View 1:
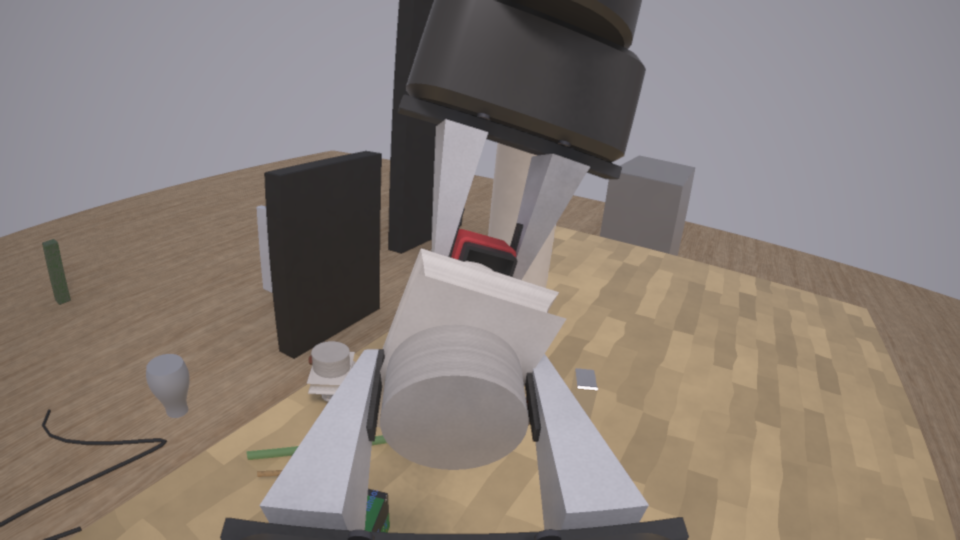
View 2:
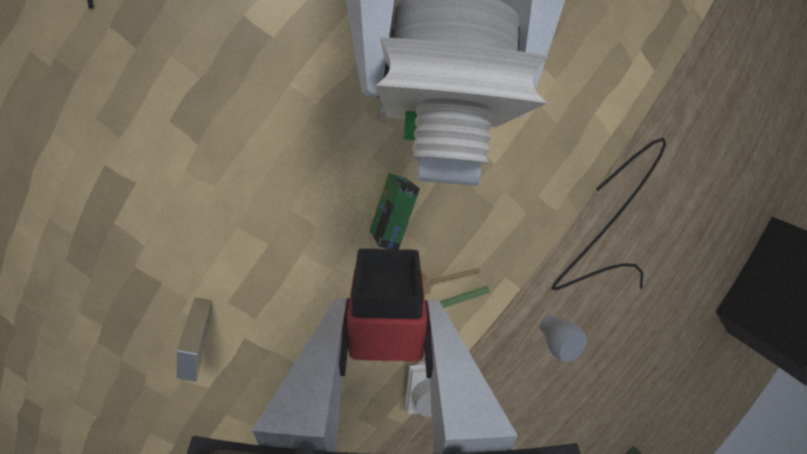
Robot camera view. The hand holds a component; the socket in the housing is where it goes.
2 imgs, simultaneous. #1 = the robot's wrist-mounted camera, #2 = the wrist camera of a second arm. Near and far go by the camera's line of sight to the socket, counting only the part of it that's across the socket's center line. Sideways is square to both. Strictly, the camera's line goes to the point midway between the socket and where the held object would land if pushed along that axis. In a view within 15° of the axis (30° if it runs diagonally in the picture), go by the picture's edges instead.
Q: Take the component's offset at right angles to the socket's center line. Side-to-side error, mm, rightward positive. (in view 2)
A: 15.6 mm
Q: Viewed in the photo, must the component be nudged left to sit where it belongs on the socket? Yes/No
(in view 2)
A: Yes
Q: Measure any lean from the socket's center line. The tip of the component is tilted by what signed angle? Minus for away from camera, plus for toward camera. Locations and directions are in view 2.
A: +18°
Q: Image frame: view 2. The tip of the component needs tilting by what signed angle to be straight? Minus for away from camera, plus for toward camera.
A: -18°
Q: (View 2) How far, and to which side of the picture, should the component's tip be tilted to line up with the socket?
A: 2° to the right
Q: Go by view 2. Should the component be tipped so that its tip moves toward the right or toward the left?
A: Its tip should move toward the right.
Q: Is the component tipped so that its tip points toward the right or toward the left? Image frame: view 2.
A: Its tip points toward the left.
